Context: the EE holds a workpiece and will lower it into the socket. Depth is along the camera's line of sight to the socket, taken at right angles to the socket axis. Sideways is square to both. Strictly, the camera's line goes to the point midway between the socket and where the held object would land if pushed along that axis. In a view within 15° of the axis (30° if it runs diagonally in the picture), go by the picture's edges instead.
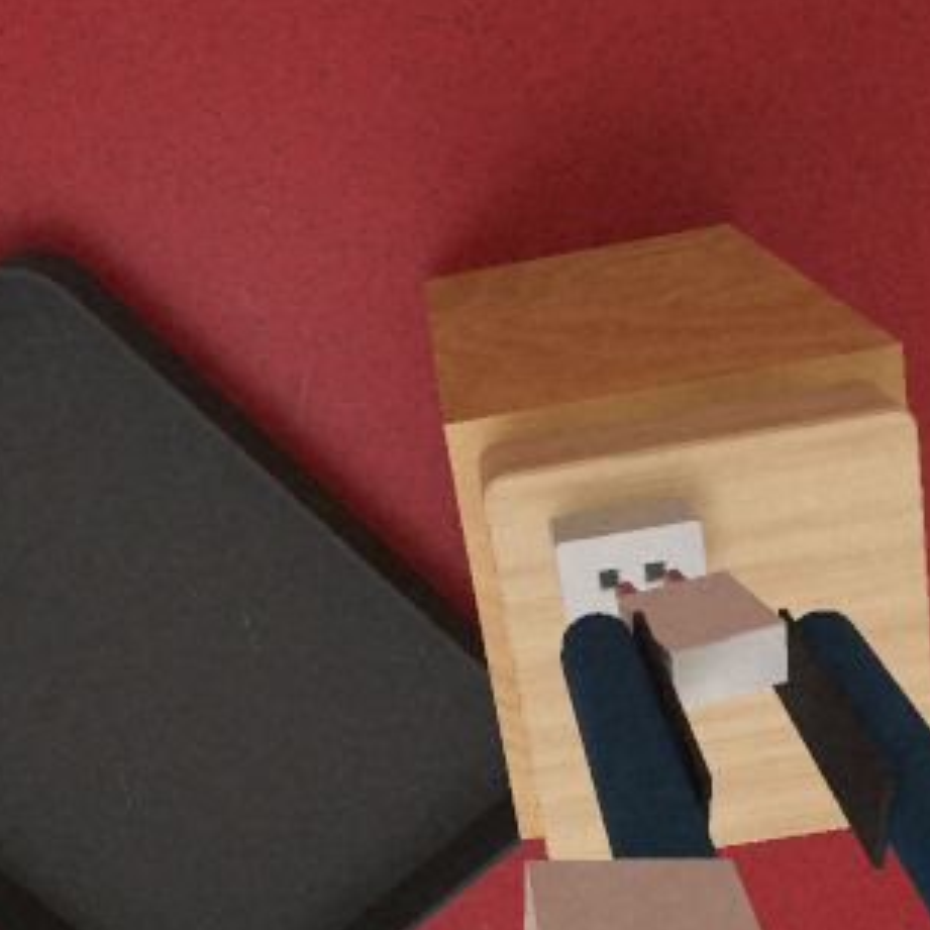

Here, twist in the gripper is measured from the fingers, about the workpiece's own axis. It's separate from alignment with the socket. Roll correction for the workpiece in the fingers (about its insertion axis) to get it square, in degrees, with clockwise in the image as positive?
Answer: 8°
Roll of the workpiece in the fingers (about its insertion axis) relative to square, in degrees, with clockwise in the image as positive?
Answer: -8°
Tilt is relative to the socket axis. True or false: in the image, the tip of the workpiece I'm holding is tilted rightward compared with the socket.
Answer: False
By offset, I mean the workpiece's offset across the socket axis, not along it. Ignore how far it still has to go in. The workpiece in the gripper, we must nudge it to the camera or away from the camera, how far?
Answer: Away from the camera, 10 mm.
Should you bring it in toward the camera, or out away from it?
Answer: Out away from it
